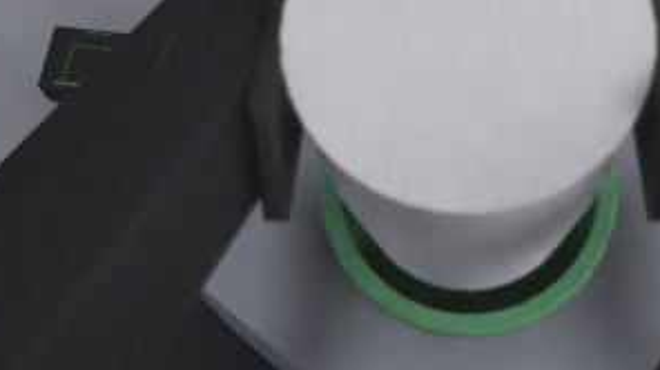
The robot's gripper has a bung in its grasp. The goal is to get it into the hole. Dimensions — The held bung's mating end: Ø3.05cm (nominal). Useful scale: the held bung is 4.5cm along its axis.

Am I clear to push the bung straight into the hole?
Yes. It's lined up and straight, so guide it straight in.
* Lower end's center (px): (468, 181)
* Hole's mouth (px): (469, 182)
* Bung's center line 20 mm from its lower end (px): (468, 125)
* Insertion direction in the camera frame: [0.00, 0.44, 0.90]
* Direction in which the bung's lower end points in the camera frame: [0.00, 0.44, 0.90]
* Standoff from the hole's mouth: 0.1 mm
